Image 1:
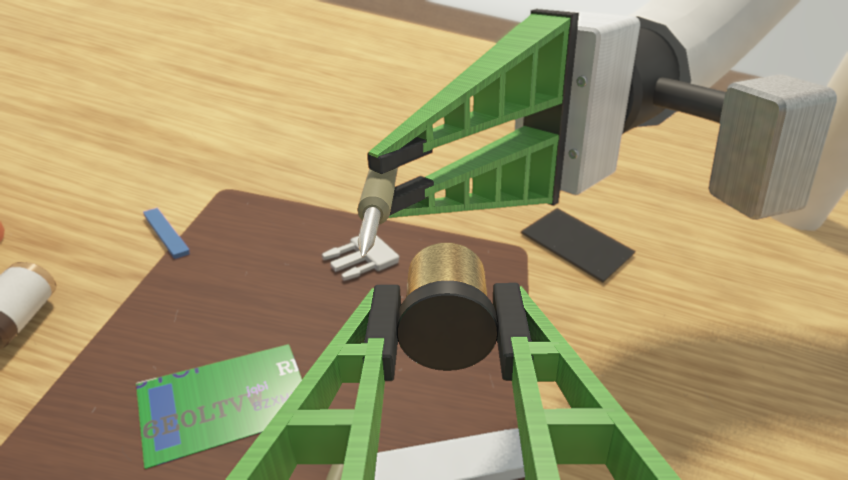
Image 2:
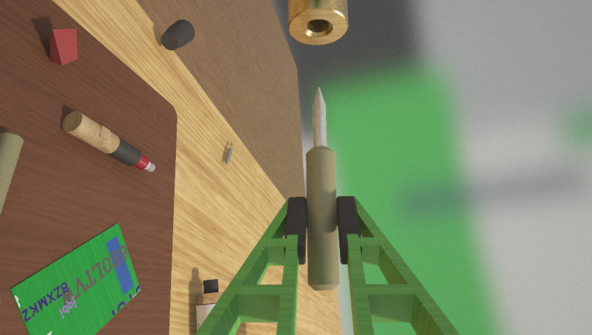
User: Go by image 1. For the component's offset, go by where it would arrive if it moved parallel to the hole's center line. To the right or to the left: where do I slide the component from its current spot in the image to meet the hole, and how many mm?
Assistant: To the right, 23 mm
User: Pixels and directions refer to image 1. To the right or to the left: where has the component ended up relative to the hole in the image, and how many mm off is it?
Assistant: To the left, 23 mm
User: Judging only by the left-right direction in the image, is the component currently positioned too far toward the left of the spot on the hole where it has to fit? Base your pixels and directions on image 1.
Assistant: Yes
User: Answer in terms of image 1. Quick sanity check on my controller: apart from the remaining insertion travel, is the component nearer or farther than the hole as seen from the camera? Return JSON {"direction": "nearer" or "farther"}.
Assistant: {"direction": "farther"}
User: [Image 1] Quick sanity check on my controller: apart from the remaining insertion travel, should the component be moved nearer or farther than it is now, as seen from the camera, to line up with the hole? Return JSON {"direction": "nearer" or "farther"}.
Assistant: {"direction": "nearer"}
